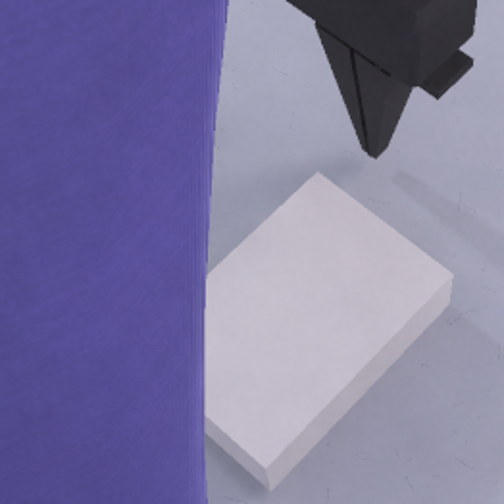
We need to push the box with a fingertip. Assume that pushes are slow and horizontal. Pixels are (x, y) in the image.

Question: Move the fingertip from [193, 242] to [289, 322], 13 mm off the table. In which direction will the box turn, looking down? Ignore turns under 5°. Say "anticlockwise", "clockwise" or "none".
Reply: none
